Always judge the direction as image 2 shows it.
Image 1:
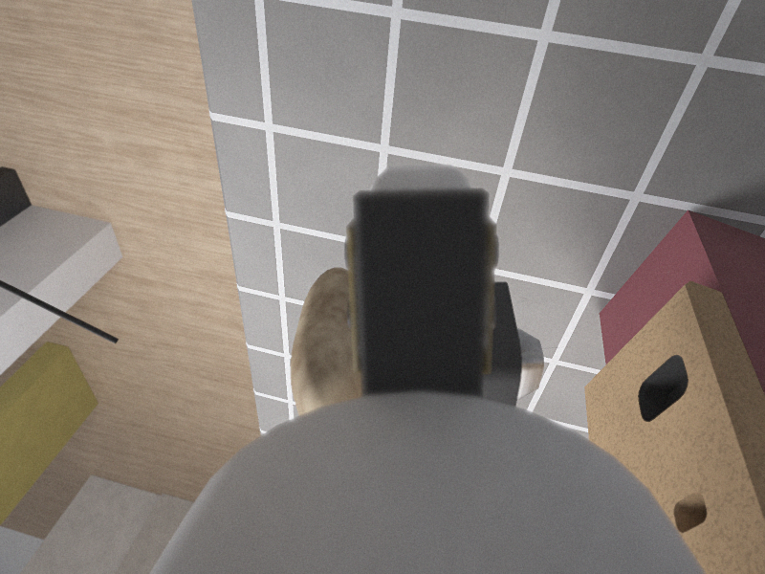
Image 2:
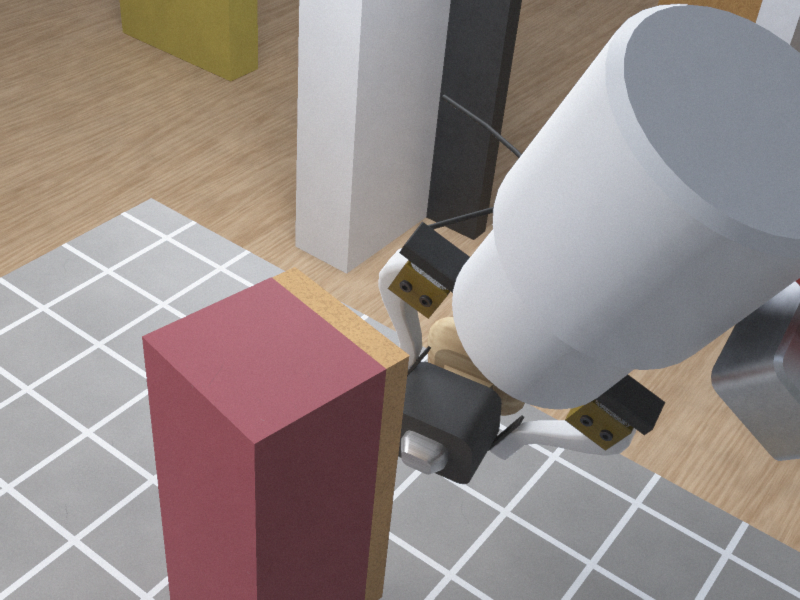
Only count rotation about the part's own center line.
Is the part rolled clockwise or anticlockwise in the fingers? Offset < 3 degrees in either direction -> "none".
anticlockwise
